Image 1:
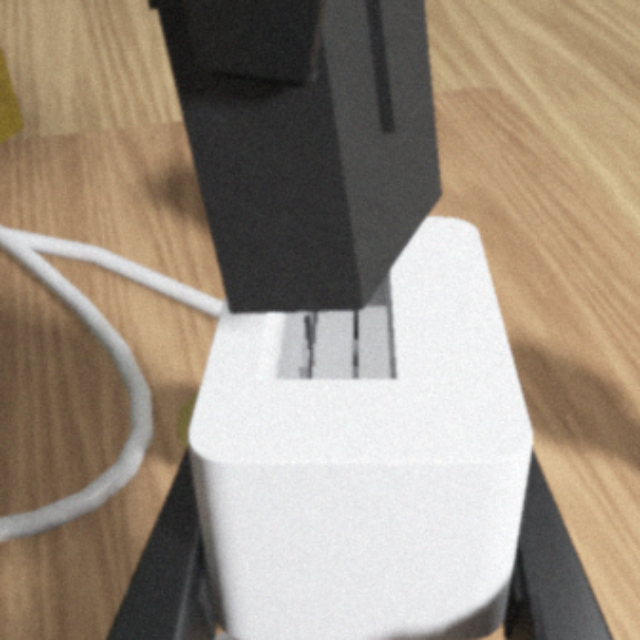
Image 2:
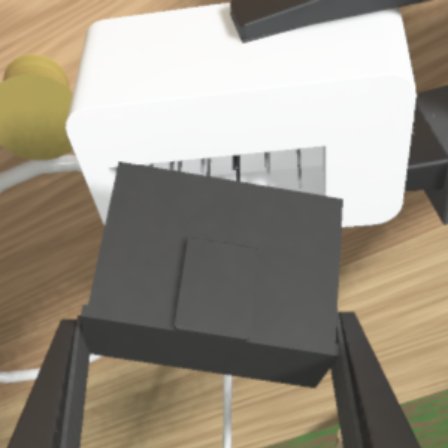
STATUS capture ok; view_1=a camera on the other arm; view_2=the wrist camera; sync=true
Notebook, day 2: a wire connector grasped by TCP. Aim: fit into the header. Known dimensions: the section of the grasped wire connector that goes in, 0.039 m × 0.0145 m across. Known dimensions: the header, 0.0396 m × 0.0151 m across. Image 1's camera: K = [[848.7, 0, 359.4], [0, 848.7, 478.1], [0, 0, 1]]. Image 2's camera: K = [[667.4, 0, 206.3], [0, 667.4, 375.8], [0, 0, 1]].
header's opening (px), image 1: [331, 294]
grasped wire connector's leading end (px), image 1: [350, 249]
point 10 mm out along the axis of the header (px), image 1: [330, 216]
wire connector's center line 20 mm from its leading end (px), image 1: [322, 64]
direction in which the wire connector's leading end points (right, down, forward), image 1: [0.14, 0.84, 0.53]
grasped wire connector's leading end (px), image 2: [226, 204]
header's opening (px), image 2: [220, 188]
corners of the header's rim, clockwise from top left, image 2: [108, 167], [326, 145], [326, 207], [128, 225]
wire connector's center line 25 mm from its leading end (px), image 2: [210, 327]
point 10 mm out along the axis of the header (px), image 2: [218, 227]
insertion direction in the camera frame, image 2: [0.03, -0.86, 0.51]
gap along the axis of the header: 6.7 mm
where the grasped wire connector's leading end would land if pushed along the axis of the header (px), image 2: [227, 177]
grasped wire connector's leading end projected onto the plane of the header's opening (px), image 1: [350, 300]
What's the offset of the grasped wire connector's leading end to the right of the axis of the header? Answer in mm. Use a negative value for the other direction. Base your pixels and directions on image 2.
1.3
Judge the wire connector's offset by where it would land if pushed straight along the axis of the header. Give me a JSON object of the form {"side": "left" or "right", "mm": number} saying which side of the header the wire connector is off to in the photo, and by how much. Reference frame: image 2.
{"side": "right", "mm": 1.3}
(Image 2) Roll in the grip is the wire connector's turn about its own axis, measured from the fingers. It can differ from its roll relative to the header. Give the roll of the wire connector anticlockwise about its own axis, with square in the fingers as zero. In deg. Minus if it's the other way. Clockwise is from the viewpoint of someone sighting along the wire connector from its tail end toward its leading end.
-7
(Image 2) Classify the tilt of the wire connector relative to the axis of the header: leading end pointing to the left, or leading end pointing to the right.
right
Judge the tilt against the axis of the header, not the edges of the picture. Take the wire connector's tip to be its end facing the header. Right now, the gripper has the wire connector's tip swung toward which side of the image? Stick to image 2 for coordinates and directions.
Right
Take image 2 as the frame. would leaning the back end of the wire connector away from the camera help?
no
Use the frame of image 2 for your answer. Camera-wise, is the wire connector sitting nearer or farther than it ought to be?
nearer
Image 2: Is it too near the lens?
Yes
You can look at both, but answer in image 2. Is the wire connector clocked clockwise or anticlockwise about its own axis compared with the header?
clockwise
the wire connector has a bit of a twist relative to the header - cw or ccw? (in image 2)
cw
